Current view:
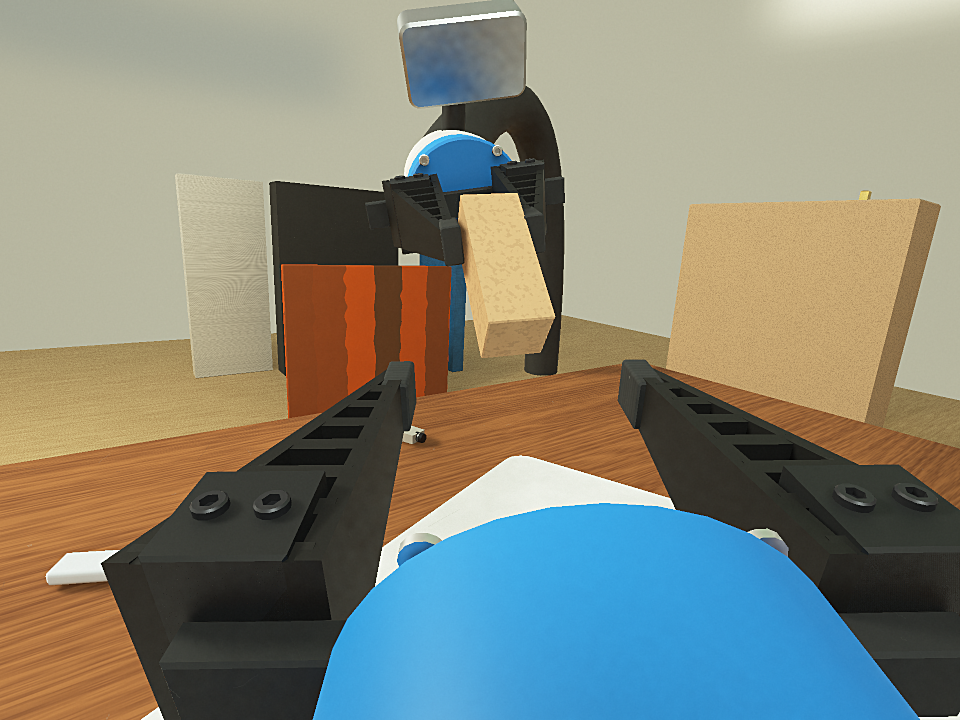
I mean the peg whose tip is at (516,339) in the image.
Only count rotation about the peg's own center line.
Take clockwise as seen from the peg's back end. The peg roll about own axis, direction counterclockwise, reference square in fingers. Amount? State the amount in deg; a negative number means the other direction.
7
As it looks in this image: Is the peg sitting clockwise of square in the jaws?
yes
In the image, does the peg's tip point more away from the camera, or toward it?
toward
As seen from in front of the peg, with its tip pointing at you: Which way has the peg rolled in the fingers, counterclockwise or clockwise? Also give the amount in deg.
7° clockwise
